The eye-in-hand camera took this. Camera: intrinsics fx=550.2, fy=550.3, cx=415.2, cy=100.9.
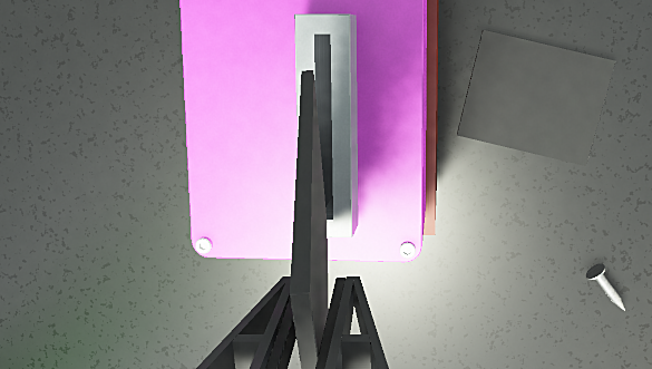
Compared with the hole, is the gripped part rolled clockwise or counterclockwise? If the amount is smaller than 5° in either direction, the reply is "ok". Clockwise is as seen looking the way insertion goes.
ok

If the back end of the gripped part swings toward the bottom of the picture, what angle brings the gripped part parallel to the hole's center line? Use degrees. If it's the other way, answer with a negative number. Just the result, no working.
-26

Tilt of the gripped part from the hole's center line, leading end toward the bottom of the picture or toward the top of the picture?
up

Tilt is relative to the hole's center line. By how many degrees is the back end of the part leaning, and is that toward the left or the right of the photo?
11°, toward the right.

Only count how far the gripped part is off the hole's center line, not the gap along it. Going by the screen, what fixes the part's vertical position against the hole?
Bring it higher

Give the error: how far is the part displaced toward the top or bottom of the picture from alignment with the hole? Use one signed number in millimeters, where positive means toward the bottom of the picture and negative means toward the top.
+5.9 mm

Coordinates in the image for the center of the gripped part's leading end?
(315, 154)

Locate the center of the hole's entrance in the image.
(323, 128)

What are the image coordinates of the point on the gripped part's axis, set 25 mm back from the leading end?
(315, 209)

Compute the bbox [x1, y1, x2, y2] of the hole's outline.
[314, 34, 333, 219]

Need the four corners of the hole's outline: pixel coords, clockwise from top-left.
(314, 34), (330, 34), (333, 219), (317, 219)

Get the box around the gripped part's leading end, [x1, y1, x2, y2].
[301, 69, 327, 224]

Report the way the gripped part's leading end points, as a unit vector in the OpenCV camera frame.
[-0.14, -0.55, 0.82]

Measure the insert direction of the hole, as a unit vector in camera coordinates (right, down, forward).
[0.05, -0.12, 0.99]

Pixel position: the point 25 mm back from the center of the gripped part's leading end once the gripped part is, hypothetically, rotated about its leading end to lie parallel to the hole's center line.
(294, 174)

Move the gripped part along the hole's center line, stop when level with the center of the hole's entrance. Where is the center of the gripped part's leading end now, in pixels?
(325, 145)

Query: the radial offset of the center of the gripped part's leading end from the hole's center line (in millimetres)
5.9
